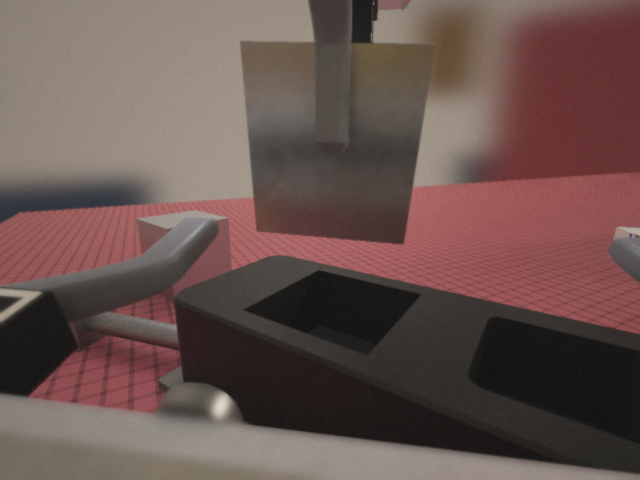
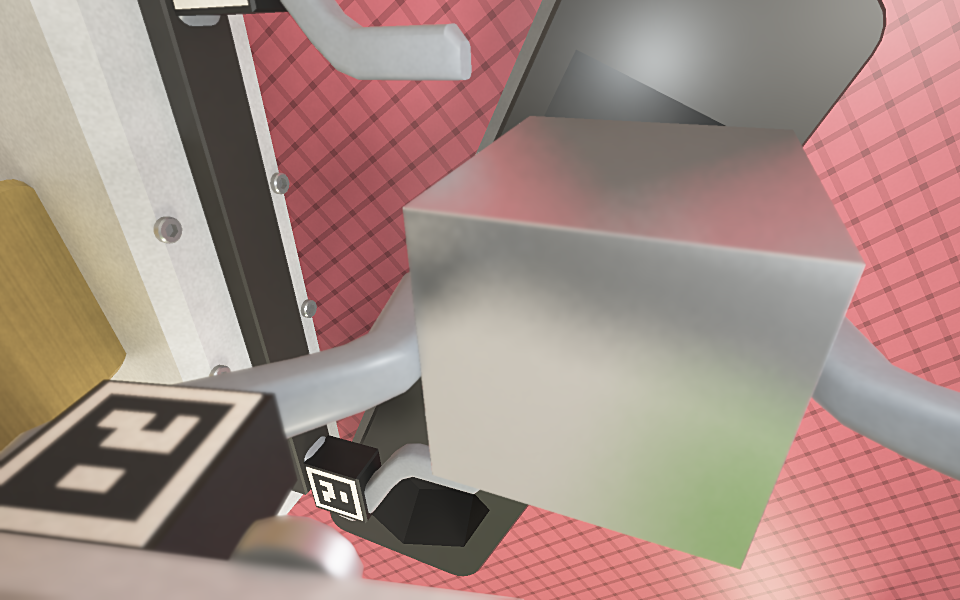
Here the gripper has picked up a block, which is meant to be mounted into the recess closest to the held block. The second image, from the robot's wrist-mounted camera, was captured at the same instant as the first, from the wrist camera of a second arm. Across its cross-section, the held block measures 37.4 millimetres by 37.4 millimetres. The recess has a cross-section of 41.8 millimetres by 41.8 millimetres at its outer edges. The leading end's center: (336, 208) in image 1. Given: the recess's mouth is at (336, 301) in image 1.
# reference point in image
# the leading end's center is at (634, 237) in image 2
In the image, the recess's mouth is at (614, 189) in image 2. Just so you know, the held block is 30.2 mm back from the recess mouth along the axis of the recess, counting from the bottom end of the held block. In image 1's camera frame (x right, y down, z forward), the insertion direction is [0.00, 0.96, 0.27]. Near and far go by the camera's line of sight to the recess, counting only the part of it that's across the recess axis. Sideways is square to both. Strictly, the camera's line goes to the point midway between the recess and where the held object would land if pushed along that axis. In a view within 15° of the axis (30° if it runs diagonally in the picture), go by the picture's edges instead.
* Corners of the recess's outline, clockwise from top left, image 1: (242, 310), (318, 270), (421, 294), (367, 355)
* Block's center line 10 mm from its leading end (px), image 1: (338, 176)
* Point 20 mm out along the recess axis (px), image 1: (337, 241)
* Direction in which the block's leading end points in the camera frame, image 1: [-0.01, 0.87, 0.49]
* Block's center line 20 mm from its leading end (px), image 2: (616, 295)
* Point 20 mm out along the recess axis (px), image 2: (624, 220)
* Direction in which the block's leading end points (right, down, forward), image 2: [0.36, -0.49, 0.79]
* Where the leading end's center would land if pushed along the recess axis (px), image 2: (617, 186)
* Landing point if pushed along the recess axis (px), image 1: (335, 300)

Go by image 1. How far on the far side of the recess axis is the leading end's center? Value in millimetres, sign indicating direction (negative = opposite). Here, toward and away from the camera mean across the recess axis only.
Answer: 1

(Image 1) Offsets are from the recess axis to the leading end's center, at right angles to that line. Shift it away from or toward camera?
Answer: Toward

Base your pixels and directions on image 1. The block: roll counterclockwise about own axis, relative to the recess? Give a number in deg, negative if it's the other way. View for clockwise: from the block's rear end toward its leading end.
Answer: 25

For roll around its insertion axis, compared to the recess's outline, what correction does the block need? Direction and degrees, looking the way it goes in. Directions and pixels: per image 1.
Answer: Clockwise 25°

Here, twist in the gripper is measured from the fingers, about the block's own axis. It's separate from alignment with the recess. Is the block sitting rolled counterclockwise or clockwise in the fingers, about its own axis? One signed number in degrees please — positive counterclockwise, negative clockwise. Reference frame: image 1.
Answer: 0

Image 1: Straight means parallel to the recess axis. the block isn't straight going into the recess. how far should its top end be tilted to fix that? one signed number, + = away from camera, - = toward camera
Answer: +14°

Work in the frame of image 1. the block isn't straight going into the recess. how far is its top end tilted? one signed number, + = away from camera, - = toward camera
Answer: -14°

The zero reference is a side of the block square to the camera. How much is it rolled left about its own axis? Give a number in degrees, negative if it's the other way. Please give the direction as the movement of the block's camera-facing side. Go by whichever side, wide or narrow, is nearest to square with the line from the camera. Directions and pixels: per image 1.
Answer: 6

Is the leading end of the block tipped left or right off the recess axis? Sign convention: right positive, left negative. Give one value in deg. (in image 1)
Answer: -1

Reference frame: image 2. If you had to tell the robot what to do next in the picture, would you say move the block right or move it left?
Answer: I'd say move it left.
